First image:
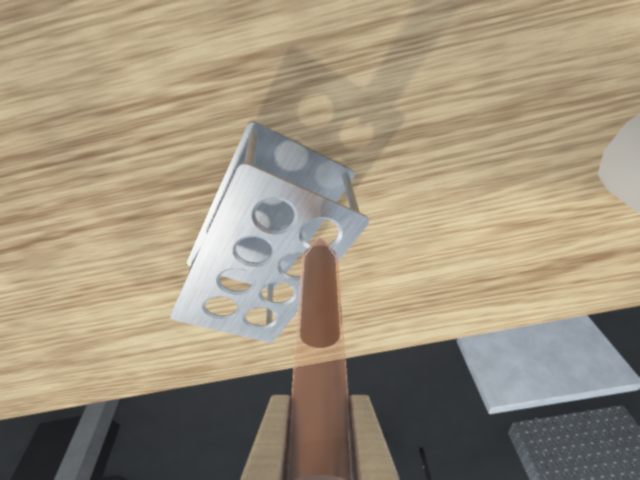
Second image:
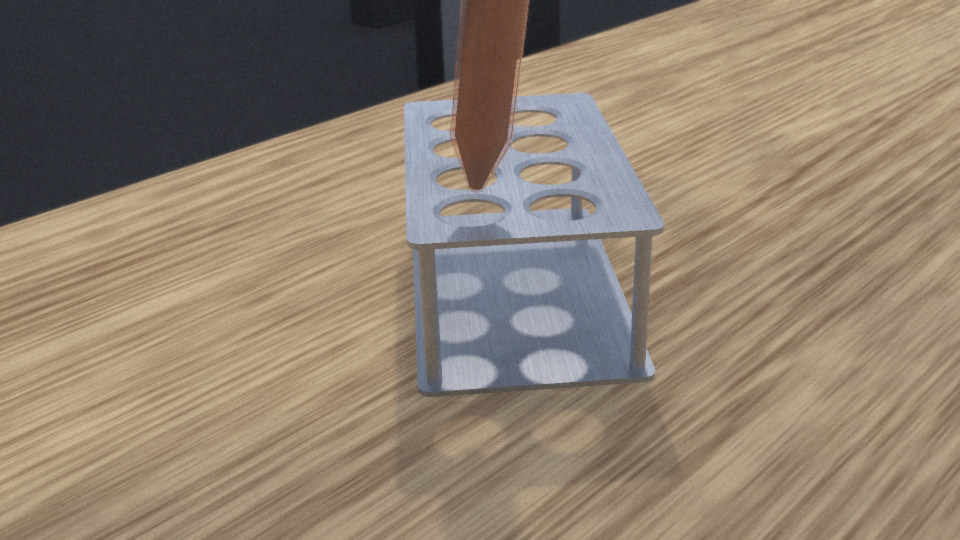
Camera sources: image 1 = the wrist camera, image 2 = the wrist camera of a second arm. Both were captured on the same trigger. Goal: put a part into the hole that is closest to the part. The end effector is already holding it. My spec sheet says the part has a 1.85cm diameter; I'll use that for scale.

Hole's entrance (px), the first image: (320, 234)
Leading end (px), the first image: (319, 241)
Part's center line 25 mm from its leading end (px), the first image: (319, 270)
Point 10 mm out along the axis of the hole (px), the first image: (322, 246)
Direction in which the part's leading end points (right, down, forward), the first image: [0.00, -0.57, 0.82]
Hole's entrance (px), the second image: (472, 209)
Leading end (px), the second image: (475, 189)
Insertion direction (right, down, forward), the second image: [0.03, 0.88, 0.47]
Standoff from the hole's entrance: 6.8 mm
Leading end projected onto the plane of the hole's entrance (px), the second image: (476, 209)
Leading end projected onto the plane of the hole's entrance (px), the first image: (319, 233)
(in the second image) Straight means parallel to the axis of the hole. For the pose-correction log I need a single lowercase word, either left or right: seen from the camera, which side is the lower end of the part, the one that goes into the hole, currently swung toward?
left
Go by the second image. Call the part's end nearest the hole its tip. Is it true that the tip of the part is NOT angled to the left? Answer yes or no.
no
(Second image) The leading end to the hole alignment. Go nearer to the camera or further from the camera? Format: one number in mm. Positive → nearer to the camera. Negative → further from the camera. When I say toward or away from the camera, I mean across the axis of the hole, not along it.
-0.2
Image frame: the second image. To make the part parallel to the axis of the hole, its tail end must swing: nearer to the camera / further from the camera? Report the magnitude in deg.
3 degrees further
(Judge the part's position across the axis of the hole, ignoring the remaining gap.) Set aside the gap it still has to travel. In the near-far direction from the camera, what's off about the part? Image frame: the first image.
It's too near the camera.
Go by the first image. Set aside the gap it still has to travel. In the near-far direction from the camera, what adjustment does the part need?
Move it farther from the camera.
